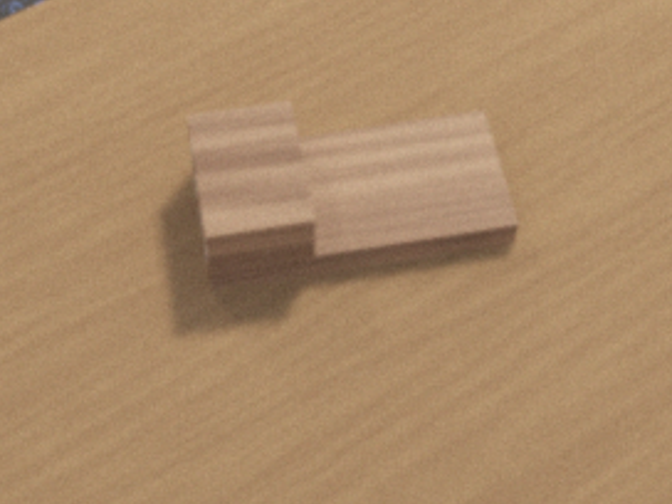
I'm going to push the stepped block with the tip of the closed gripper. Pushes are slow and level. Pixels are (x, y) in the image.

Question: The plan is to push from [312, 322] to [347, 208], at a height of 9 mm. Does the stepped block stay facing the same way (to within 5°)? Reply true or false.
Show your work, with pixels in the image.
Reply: In the image, it goes mostly up.
The center of mass is at [313, 193]. Projected to the push's height, it's at [313, 202].
The push's line passes right of the center of mass.
Pushing up, right of the center of mass, turns it counterclockwise.
Answer: false
